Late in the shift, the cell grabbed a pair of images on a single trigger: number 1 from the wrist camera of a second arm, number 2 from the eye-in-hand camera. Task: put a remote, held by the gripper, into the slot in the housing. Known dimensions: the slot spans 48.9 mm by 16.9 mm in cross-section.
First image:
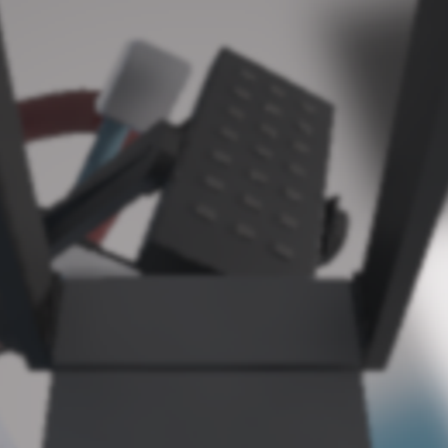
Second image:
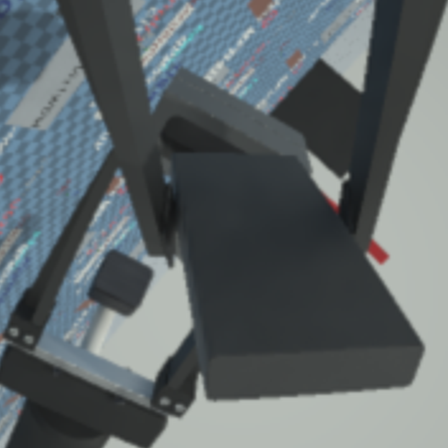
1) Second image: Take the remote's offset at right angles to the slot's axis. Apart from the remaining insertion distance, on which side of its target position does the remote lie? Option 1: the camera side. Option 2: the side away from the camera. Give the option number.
1

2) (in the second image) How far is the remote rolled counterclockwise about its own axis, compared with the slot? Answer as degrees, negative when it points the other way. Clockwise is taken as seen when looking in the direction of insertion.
25

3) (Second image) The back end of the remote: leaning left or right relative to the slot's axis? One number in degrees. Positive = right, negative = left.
11

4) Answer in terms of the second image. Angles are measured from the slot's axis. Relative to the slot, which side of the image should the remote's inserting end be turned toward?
Right

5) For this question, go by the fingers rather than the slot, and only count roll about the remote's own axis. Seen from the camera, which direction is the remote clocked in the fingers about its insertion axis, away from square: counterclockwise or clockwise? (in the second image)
clockwise

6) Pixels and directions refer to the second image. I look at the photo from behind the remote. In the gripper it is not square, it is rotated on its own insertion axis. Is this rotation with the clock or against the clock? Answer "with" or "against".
with

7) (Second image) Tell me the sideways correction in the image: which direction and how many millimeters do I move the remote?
Left, 5.0 mm
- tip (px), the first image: (222, 293)
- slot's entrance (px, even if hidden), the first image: (206, 317)
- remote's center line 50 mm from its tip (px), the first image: (251, 173)
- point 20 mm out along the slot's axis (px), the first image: (206, 253)
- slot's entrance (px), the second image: (220, 163)
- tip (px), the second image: (234, 169)
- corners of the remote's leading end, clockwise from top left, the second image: (170, 151), (298, 155), (294, 186), (169, 185)
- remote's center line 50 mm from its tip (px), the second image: (265, 241)
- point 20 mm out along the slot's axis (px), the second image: (217, 184)
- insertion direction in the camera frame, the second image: [0.02, -0.54, 0.84]
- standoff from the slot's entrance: 10.7 mm
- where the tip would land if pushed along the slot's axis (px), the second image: (235, 159)
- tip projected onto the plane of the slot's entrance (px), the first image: (222, 328)
